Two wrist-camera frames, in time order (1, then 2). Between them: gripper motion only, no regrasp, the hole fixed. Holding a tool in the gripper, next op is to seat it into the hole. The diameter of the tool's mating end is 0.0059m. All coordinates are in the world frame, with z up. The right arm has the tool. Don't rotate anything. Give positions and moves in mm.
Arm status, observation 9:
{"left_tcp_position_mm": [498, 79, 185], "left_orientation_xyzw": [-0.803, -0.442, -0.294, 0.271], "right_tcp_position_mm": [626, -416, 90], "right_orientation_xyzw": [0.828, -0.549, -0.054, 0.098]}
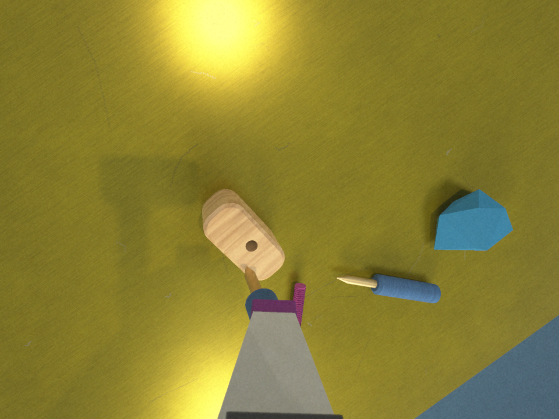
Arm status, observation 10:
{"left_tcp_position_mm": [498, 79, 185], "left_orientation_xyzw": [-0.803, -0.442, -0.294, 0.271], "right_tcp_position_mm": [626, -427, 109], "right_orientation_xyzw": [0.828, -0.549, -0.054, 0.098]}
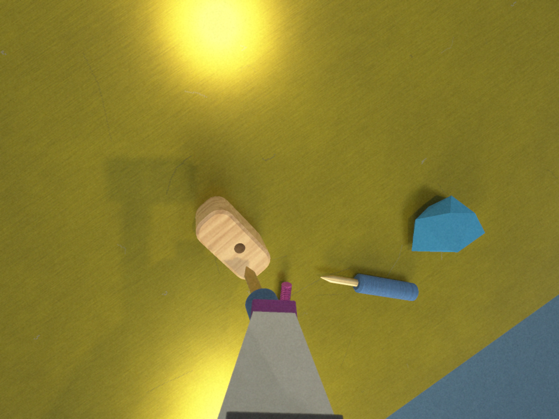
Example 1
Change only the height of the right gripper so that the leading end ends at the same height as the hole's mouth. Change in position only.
[0, 0, -26]
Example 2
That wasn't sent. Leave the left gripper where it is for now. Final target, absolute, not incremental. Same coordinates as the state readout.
[498, 79, 185]
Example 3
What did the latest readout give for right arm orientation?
[0.828, -0.549, -0.054, 0.098]
